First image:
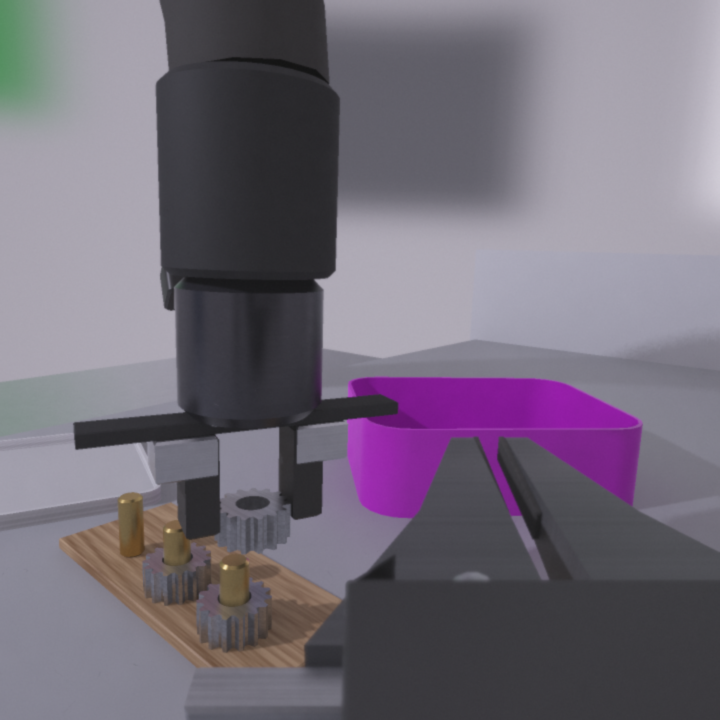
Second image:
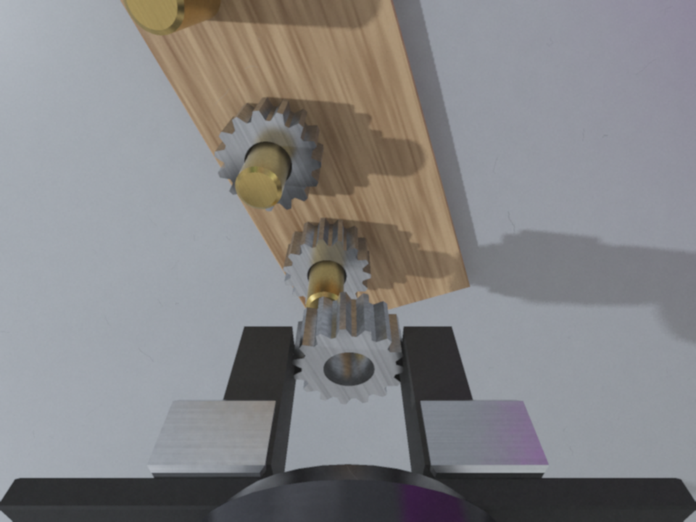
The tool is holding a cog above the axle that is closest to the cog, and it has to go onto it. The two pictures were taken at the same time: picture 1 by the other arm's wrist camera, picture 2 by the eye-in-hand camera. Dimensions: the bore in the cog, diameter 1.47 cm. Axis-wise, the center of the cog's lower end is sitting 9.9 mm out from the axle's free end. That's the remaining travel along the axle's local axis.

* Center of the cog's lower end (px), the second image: (348, 331)
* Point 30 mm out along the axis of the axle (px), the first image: (233, 494)
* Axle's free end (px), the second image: (324, 308)
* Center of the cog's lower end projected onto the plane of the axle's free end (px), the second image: (348, 309)
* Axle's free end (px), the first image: (234, 559)
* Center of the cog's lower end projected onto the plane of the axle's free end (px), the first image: (252, 556)
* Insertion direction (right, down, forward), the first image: [-0.03, 0.98, 0.18]
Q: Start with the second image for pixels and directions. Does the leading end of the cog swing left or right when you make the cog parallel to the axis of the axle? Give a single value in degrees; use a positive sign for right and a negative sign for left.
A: 0
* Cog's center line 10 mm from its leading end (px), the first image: (252, 514)
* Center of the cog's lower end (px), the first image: (252, 535)
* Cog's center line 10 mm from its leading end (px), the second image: (348, 355)
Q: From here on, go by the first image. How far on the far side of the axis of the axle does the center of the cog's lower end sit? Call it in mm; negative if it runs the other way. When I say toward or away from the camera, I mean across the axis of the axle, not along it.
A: 1.7
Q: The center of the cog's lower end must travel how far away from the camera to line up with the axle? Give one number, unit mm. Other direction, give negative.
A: -1.7
